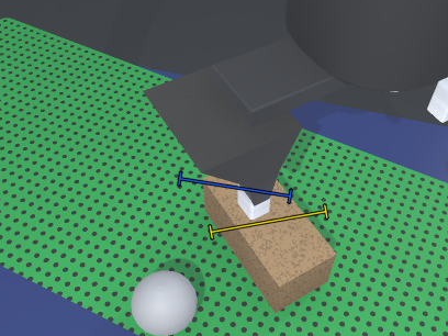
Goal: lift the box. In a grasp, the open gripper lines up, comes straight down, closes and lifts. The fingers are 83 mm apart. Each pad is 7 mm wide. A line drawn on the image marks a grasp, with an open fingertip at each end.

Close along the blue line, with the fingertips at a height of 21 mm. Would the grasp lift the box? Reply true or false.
false
